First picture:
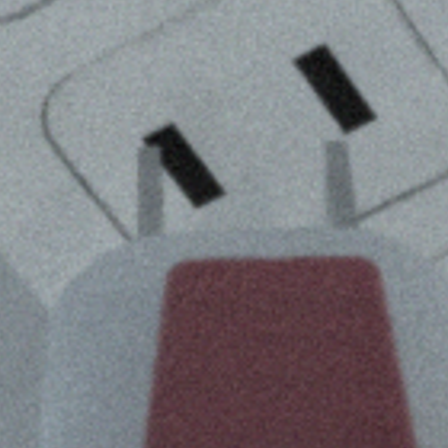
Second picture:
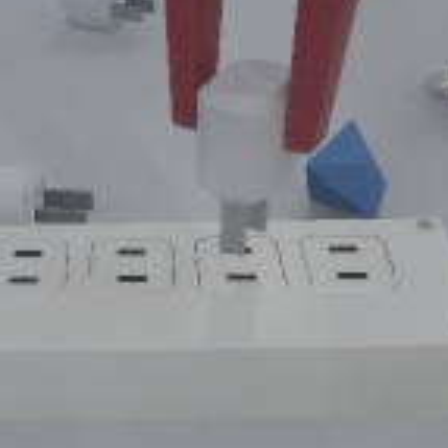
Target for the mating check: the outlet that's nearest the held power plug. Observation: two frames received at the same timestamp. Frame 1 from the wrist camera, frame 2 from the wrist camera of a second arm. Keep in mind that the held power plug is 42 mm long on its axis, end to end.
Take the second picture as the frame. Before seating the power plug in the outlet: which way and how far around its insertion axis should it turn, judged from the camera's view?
counterclockwise 30.3°
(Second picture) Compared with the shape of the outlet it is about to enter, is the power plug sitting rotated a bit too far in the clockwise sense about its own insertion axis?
Yes
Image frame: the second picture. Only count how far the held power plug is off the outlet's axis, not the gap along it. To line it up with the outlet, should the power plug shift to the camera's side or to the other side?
the camera's side
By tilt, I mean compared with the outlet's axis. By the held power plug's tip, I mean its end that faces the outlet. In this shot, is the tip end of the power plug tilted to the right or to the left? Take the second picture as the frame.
It's tilted to the right.
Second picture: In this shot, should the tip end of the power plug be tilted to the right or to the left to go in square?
It should be tilted to the left.
